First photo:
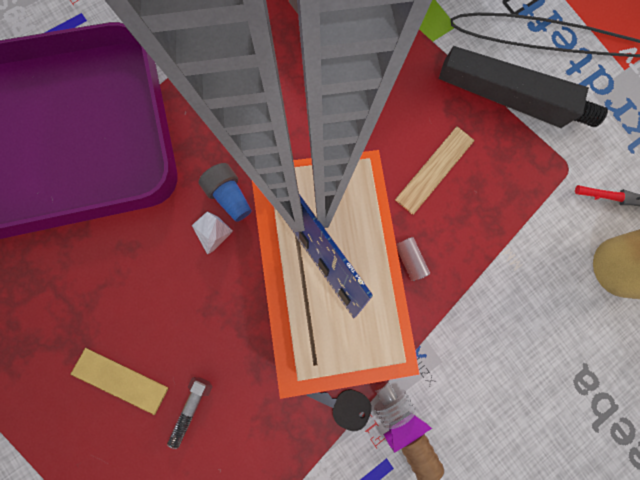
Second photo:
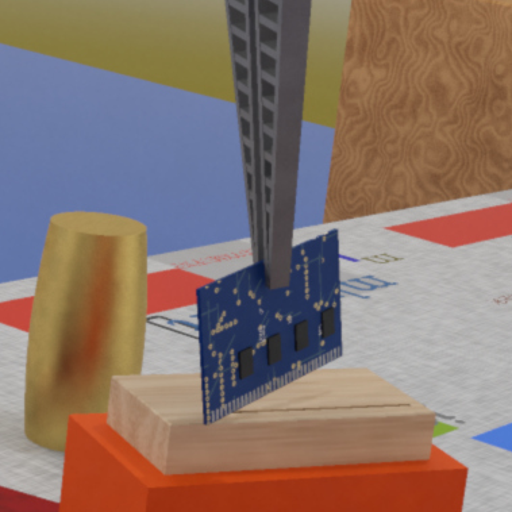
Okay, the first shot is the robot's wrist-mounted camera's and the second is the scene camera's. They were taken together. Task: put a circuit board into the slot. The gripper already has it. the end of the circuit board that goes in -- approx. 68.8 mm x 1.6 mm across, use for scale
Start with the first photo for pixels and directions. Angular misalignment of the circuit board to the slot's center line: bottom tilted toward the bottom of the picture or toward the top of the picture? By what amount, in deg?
down, 10.3 degrees

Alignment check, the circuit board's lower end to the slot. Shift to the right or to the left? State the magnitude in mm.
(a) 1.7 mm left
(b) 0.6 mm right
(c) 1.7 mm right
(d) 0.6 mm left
a

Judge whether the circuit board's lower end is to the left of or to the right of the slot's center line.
right

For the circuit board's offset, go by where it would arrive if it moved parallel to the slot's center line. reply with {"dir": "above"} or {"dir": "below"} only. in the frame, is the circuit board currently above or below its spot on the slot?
{"dir": "above"}

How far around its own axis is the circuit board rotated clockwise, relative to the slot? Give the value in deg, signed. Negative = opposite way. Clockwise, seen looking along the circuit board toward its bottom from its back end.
-25.2

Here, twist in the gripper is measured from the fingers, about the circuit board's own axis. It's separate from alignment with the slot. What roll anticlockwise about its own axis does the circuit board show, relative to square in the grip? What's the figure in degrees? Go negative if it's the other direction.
+26.9

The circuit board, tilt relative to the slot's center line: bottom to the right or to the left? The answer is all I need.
right
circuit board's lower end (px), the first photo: (308, 252)
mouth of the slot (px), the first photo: (304, 286)
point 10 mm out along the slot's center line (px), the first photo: (304, 285)
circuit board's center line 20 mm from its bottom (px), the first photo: (308, 236)
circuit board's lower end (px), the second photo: (275, 389)
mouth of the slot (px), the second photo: (317, 408)
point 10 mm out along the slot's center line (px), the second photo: (321, 379)
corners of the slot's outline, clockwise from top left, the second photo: (222, 411), (406, 403), (409, 405), (224, 413)
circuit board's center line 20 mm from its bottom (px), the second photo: (273, 330)
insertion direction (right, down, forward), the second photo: [-0.13, 0.96, 0.23]
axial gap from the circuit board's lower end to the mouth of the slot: 5.8 mm
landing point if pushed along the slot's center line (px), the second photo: (273, 406)
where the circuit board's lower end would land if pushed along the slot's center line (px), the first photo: (308, 253)

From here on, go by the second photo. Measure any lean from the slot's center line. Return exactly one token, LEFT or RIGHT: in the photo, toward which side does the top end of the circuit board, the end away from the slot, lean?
LEFT

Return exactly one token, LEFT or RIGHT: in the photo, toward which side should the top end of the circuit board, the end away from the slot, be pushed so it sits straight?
RIGHT
